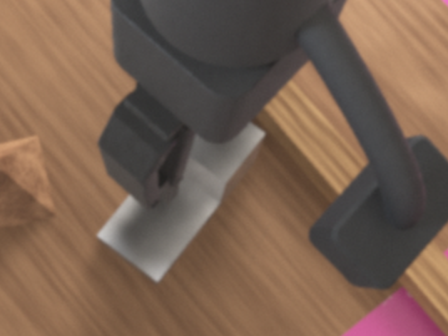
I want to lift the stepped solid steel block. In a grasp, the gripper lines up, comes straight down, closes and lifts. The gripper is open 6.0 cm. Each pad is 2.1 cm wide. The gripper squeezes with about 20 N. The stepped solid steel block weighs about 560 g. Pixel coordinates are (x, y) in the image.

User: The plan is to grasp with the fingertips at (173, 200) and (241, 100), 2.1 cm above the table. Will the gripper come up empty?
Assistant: No.
